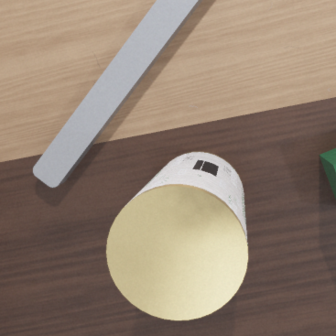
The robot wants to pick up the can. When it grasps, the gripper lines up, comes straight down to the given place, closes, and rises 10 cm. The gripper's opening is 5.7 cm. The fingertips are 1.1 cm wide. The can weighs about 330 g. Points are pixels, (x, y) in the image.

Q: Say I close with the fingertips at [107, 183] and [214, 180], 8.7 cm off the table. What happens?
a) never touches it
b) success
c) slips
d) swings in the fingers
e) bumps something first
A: e
